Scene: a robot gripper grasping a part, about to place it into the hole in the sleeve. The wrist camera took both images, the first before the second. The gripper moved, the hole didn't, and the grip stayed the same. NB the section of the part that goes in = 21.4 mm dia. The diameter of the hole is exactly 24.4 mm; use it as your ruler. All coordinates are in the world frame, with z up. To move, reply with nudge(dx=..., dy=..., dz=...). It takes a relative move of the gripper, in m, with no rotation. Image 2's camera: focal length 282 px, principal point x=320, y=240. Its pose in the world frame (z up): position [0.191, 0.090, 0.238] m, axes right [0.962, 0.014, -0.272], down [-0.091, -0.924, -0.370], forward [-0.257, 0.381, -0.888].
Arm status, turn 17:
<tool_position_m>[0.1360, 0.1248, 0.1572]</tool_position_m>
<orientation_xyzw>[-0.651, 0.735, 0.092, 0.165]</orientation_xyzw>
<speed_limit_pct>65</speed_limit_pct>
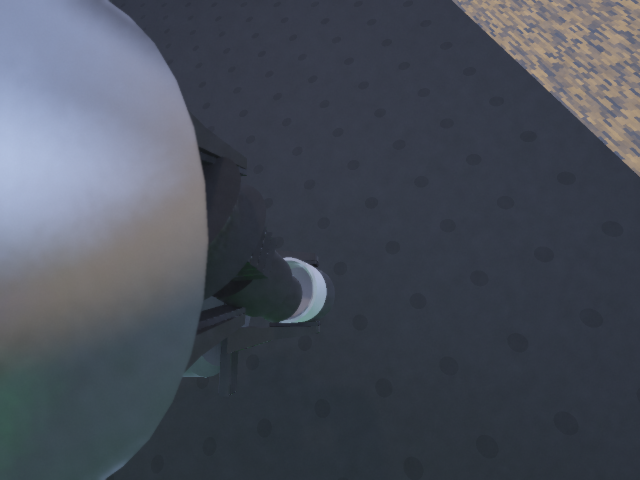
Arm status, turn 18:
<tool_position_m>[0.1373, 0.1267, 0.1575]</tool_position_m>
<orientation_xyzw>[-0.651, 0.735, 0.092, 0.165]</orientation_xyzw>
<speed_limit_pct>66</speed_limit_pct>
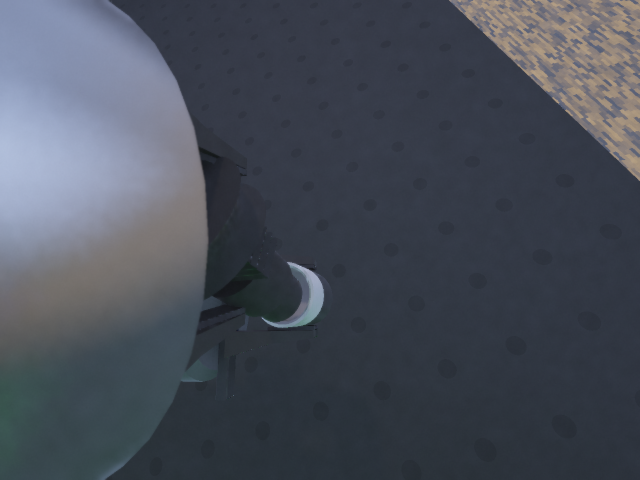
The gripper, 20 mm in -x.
nudge(dx=-0.0200, dy=0.0000, dz=0.0000)

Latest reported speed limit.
66%

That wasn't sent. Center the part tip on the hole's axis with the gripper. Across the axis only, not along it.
nudge(dx=-0.0008, dy=0.0023, dz=0.0003)
